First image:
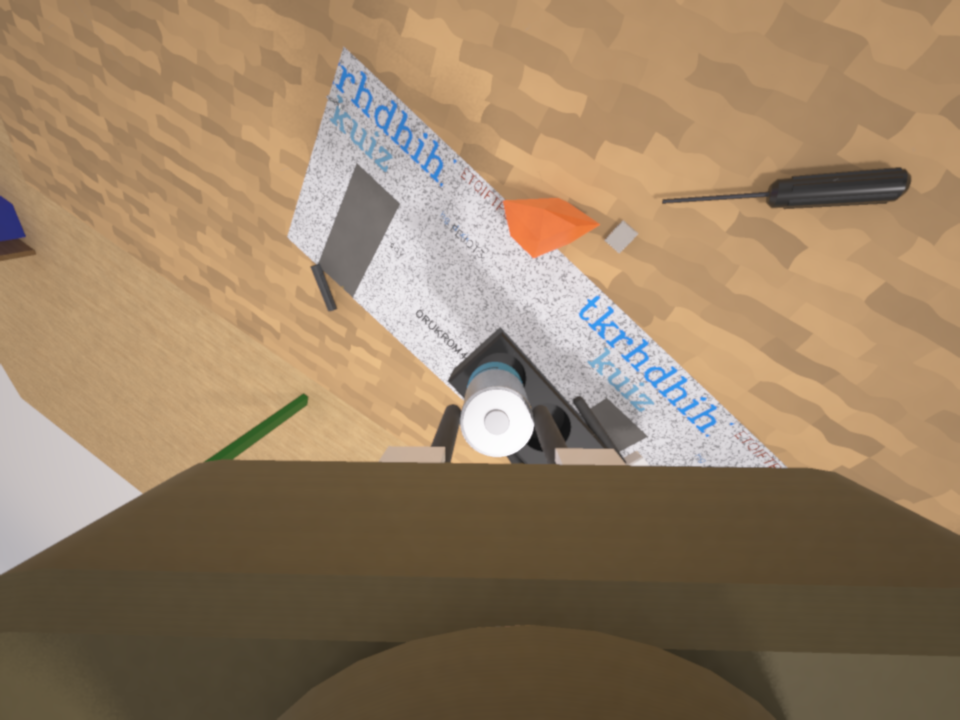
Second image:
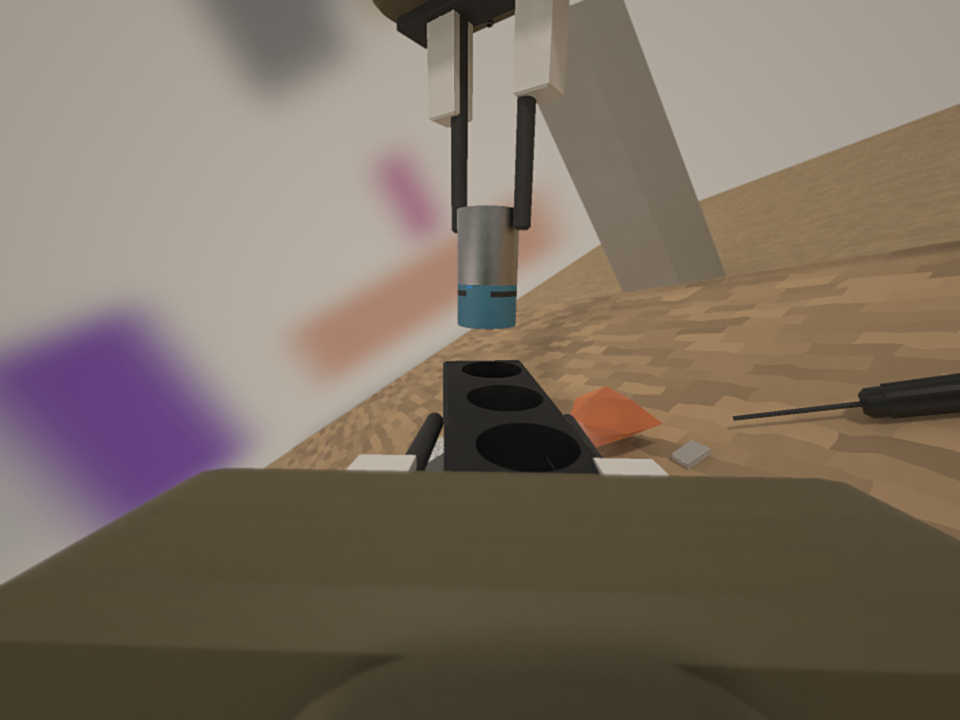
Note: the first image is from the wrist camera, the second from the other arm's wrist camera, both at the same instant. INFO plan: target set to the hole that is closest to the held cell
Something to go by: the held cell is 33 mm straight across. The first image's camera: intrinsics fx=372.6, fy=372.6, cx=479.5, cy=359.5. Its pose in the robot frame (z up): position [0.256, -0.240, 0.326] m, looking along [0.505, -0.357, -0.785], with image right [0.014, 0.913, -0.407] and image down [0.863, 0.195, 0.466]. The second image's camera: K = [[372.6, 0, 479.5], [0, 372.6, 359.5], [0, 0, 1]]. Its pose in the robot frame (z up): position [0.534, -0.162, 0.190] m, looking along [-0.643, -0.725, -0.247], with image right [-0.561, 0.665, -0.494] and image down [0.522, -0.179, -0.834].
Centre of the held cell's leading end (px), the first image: (494, 388)
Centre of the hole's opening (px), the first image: (500, 378)
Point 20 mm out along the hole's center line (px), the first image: (501, 385)
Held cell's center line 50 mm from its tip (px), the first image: (496, 414)
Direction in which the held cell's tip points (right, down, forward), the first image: [0.03, -0.17, 0.99]
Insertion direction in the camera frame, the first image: [0.03, -0.17, 0.99]
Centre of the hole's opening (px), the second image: (491, 369)
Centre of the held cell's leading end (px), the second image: (486, 324)
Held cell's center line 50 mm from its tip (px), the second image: (488, 231)
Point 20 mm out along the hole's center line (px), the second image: (492, 335)
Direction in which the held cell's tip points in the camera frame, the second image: [-0.01, 0.97, 0.25]
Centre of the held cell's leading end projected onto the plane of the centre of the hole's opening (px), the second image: (485, 368)
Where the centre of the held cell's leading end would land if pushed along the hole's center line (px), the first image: (494, 379)

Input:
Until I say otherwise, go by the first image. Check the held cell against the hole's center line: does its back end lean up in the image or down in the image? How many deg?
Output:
0.0 deg

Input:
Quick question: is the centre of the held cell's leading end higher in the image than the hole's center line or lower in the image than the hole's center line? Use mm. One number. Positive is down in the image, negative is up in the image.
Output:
0.5

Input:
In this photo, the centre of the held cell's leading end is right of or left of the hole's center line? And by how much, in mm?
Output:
Left, 3.9 mm

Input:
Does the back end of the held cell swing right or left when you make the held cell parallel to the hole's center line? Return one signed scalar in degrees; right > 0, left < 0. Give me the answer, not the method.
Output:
0.0

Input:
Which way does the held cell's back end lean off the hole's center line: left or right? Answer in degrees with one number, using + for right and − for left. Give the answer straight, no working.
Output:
0.0

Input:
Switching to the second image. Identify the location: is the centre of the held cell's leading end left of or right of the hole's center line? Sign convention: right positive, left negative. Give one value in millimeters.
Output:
-3.5

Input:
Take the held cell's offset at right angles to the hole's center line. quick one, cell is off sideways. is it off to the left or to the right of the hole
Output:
to the left
